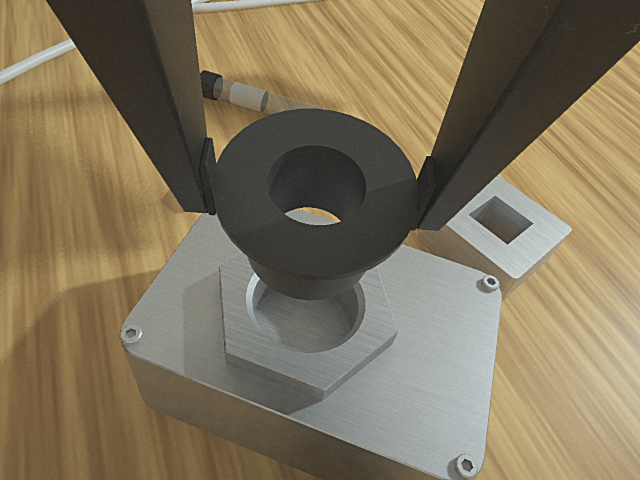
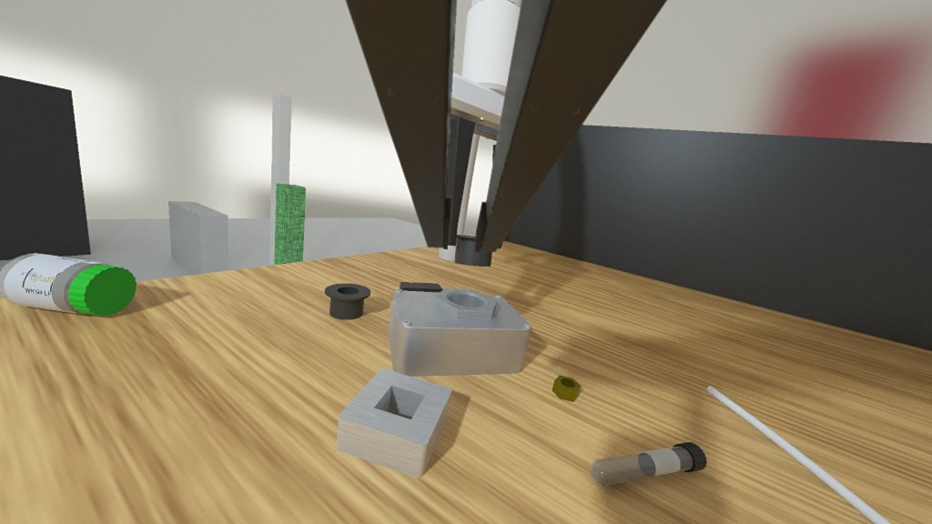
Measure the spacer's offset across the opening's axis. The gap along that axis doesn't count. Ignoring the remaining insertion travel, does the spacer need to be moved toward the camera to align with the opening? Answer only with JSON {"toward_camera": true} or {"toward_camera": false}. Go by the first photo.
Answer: {"toward_camera": false}
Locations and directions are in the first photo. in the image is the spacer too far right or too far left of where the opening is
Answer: too far left
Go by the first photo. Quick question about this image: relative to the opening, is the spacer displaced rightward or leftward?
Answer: It's displaced leftward.
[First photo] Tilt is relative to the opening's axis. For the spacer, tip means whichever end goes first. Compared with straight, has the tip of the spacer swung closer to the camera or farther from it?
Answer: farther
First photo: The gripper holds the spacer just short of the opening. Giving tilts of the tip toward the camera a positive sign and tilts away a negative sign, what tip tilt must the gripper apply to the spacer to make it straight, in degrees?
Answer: +10°
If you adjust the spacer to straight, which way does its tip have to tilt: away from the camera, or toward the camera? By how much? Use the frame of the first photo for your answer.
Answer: Toward the camera, 10 degrees
